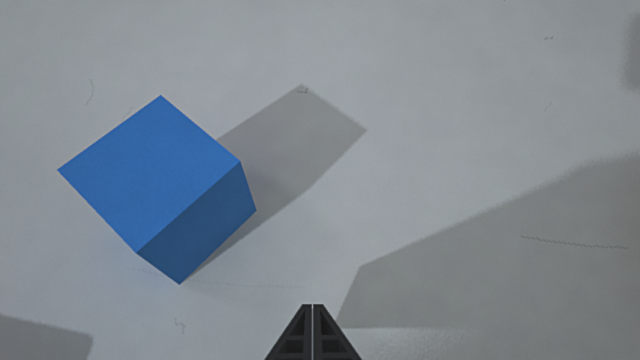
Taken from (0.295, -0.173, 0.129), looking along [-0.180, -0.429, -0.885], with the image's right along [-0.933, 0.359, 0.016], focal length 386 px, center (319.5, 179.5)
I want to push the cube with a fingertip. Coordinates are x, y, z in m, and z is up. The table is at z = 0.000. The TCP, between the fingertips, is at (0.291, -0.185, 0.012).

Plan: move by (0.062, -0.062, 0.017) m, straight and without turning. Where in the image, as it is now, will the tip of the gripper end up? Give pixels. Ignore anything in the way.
(34, 187)

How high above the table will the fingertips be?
0.028 m

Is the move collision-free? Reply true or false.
false

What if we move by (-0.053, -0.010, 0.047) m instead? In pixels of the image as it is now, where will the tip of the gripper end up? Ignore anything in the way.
(527, 159)

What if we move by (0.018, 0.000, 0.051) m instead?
(207, 330)

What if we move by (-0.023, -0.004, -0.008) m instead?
(374, 290)
